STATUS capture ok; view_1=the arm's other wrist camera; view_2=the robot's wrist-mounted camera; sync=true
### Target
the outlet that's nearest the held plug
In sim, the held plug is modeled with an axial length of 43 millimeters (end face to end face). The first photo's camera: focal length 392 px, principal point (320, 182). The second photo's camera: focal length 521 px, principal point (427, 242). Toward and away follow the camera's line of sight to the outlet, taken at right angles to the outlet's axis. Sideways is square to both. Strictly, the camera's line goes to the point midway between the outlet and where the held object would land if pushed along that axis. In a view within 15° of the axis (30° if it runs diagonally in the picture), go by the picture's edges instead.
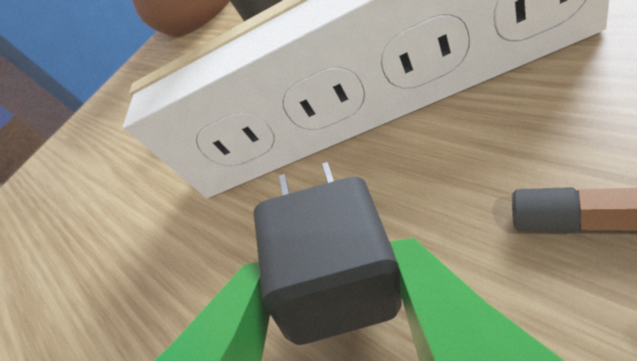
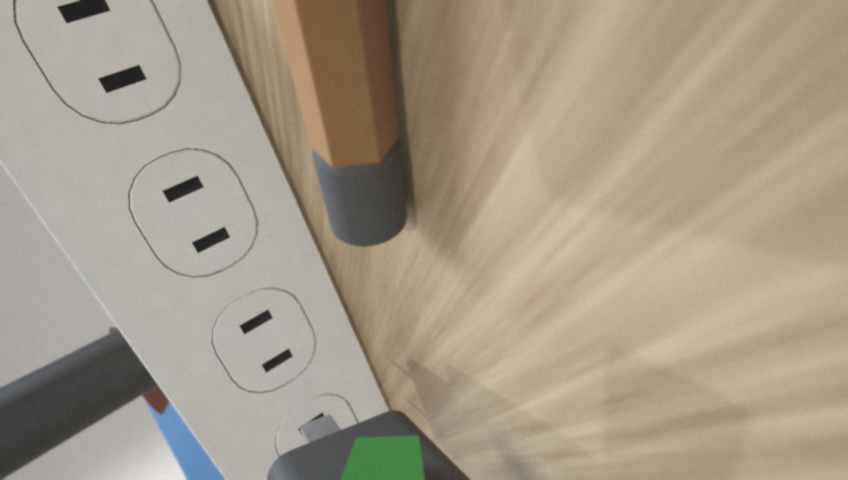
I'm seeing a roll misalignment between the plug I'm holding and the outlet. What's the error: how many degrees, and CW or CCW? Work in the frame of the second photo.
16° CW

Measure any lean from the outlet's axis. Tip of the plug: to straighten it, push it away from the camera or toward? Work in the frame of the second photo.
Toward

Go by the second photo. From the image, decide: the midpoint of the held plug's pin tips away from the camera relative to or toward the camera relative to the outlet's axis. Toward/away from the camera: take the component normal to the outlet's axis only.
away

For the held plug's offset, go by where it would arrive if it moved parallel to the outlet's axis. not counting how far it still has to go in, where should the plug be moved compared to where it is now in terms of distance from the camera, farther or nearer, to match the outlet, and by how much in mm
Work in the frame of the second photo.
nearer, 8.6 mm
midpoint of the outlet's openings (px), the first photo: (324, 100)
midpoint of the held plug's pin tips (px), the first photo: (305, 175)
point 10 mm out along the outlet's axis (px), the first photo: (327, 119)
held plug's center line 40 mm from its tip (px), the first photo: (336, 299)
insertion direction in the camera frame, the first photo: [-0.11, -0.75, 0.66]
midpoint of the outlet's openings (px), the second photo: (267, 341)
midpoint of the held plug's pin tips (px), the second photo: (319, 449)
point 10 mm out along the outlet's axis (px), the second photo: (279, 359)
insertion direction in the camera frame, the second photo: [-0.54, -0.26, 0.80]
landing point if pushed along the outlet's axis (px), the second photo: (271, 374)
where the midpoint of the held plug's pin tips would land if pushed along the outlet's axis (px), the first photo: (297, 105)
